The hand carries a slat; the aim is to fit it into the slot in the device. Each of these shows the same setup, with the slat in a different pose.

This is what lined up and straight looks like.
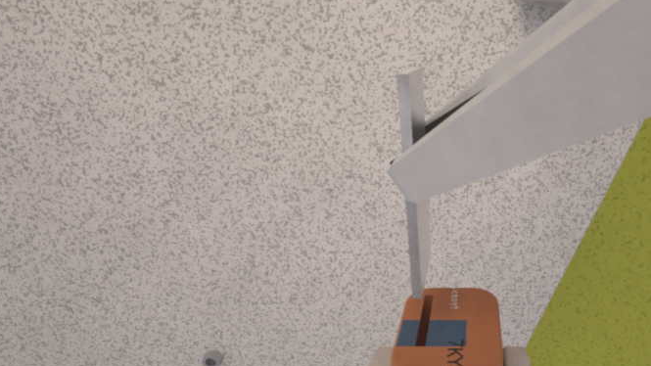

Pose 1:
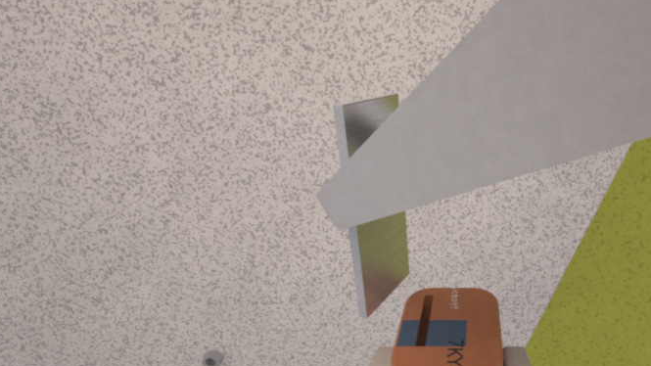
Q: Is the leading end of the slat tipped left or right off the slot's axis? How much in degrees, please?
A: 0°
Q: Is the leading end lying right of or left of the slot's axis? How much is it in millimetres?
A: 9.4 mm left
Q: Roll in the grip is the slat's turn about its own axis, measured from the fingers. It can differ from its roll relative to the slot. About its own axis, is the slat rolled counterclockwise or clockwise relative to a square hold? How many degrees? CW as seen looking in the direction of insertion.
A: 0°

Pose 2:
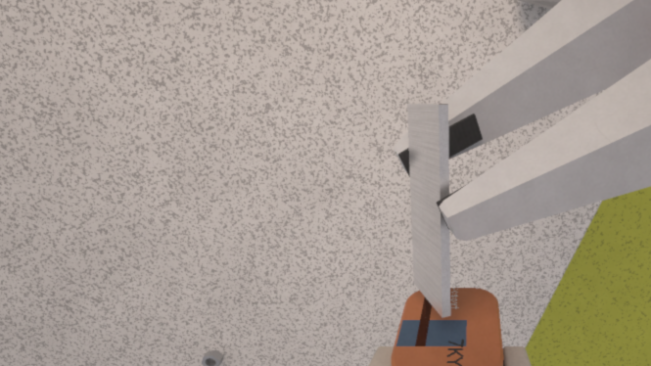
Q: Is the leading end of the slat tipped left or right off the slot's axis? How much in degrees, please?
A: 1° left
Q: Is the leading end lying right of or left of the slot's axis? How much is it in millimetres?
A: 1.7 mm right
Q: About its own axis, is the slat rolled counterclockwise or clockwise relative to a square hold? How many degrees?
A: 2° clockwise

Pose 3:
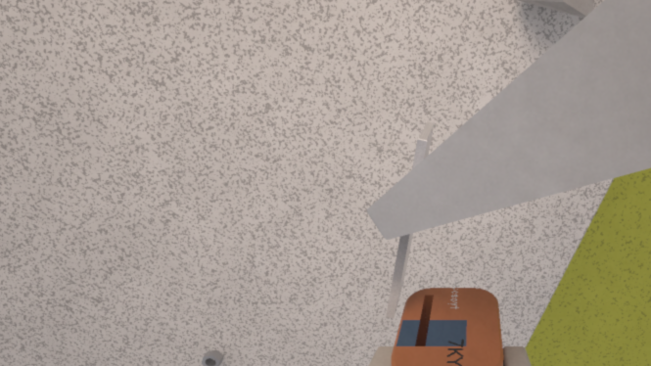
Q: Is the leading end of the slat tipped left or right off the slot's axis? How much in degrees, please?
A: 13° left
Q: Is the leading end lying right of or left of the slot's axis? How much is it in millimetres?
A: 7.4 mm left
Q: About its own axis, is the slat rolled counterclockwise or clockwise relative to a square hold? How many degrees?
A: 22° counterclockwise

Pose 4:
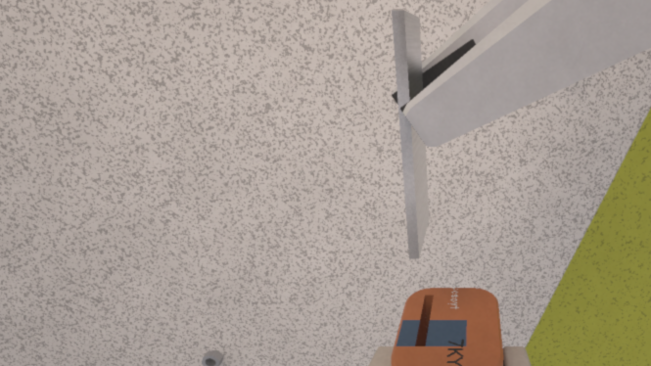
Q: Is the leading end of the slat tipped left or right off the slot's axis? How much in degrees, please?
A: 0°
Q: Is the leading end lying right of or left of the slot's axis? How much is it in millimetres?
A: 0.1 mm left
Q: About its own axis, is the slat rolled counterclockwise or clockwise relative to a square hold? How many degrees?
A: 15° clockwise

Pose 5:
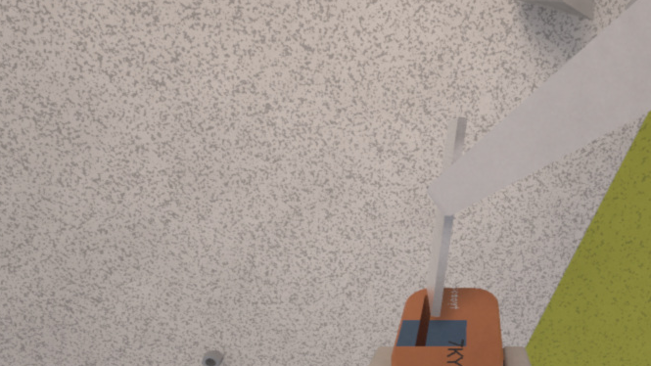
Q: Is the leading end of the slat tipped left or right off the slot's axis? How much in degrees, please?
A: 10° left
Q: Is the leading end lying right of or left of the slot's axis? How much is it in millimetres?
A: 2.2 mm right
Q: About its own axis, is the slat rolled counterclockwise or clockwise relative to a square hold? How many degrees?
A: 10° counterclockwise

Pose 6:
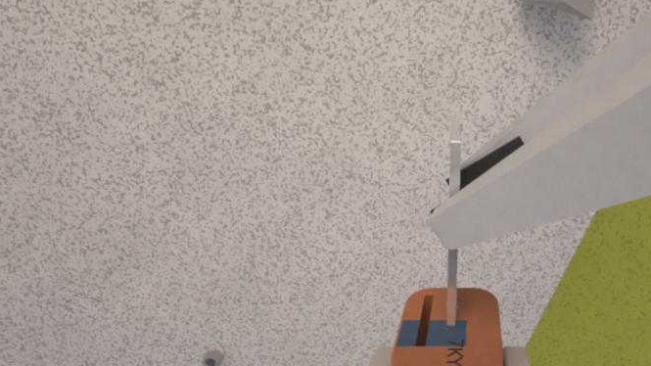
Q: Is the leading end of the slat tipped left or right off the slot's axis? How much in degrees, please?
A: 2° left
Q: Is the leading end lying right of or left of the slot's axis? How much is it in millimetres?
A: 7.2 mm right
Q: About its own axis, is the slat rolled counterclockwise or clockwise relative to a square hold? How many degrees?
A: 8° counterclockwise

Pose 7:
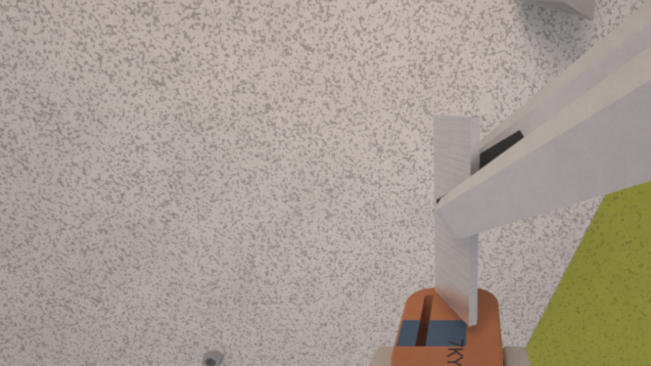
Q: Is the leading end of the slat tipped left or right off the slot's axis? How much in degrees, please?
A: 2° left
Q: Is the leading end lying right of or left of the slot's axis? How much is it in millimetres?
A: 7.8 mm right
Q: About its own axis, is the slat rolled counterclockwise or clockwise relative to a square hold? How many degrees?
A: 28° counterclockwise
